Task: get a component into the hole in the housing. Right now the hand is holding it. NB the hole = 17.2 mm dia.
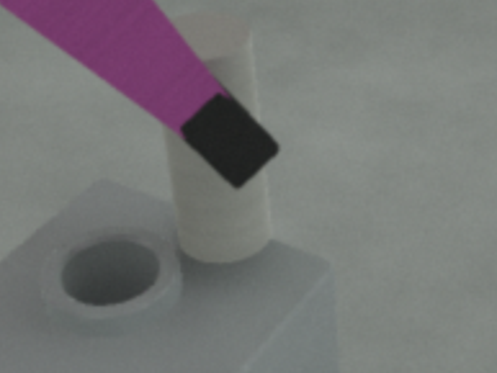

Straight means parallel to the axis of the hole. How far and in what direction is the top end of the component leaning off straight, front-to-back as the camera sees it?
3° away from the camera

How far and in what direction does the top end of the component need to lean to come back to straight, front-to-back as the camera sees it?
3° toward the camera

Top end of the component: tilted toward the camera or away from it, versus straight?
Away

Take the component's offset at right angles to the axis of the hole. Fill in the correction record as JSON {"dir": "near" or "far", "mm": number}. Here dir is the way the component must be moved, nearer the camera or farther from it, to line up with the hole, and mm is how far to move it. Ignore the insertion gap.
{"dir": "near", "mm": 4.0}

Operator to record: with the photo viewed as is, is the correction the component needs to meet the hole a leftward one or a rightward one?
Leftward

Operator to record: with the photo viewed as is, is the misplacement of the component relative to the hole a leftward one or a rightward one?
Rightward

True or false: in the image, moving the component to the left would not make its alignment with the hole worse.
True
